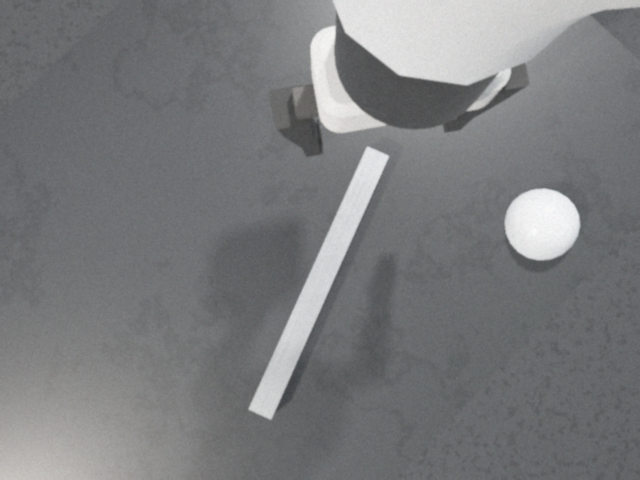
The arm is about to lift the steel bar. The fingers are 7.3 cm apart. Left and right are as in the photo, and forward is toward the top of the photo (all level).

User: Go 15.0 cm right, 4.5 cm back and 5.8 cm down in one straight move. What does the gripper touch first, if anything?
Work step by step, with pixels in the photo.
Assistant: Path of the gripper's tip: (381, 133) to (590, 221)
Height above the table: 9.0 cm to 3.2 cm
Nothing is in the way.
Answer: Nothing
